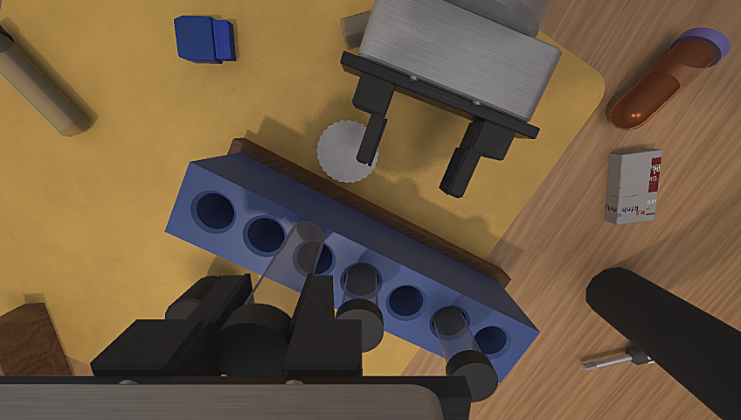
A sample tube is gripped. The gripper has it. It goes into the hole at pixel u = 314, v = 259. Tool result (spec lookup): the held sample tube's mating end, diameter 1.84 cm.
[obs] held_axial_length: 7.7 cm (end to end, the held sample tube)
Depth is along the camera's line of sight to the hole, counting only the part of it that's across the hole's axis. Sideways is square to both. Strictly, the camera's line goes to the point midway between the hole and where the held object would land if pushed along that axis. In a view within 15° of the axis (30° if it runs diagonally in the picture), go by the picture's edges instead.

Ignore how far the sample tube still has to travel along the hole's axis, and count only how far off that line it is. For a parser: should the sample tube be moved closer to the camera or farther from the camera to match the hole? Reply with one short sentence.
It should be moved farther from the camera.
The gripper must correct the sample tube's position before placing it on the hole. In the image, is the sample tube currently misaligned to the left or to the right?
To the left
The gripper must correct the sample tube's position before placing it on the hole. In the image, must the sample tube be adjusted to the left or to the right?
To the right
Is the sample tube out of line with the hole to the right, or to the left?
left
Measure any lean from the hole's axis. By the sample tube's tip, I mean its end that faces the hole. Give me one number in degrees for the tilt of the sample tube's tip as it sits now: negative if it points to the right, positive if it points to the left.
+2.0°
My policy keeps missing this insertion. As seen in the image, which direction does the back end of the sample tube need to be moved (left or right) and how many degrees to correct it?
Left, 2.0 degrees
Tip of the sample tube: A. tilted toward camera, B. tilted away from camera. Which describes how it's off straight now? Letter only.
A
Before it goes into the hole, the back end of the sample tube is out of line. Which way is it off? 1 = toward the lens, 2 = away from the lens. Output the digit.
2
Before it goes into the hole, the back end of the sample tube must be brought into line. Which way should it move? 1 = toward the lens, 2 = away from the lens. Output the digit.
1
